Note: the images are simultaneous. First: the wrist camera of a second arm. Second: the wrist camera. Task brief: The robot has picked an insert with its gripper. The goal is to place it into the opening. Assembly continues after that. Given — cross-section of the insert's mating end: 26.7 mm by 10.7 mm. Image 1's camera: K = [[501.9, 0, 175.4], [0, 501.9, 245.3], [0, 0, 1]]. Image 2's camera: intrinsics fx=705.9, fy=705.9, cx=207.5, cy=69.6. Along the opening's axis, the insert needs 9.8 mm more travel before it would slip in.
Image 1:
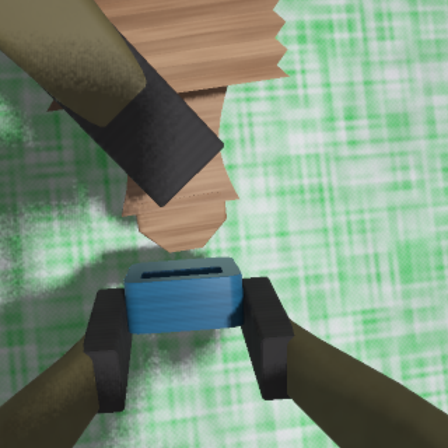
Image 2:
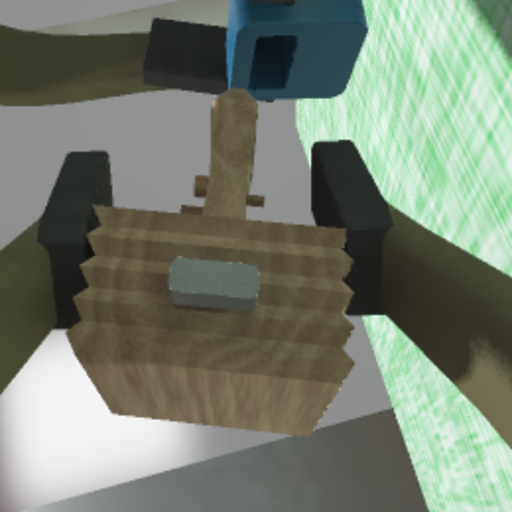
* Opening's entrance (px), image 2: (272, 64)
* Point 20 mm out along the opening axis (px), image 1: (177, 212)
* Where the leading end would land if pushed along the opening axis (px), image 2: (235, 68)

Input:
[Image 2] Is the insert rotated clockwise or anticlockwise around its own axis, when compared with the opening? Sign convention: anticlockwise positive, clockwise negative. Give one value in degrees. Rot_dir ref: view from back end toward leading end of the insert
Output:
3

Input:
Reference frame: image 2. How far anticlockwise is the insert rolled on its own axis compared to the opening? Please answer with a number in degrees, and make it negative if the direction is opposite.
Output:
3
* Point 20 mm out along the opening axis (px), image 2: (279, 130)
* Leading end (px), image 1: (185, 247)
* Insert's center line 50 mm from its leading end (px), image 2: (219, 286)
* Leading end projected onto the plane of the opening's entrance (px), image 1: (187, 278)
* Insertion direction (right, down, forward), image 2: [-0.04, -0.85, 0.53]
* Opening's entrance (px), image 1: (181, 272)

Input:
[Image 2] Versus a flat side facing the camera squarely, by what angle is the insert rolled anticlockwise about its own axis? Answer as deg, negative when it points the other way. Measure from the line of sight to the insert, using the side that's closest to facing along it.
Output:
2
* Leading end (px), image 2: (237, 100)
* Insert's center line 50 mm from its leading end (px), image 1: (162, 80)

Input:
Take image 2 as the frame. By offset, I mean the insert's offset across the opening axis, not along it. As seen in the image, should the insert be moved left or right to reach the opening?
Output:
Right

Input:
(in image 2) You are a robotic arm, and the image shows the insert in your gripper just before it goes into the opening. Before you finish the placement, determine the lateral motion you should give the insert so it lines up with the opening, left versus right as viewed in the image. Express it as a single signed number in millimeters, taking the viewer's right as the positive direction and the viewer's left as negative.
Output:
+10 mm

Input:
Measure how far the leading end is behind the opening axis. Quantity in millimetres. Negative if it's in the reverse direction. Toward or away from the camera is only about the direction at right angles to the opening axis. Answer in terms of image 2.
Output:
0

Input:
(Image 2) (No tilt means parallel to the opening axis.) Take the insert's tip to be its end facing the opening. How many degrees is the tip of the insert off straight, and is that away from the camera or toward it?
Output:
5°, away from the camera

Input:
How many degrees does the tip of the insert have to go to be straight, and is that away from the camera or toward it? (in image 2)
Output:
5°, toward the camera

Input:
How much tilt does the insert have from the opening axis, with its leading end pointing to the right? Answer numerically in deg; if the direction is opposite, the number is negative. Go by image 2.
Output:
8

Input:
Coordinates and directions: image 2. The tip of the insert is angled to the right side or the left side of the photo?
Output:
It is angled to the right side.

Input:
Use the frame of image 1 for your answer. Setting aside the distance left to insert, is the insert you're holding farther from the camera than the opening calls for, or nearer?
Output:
Nearer

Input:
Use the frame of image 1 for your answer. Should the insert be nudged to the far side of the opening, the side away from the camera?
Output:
Yes
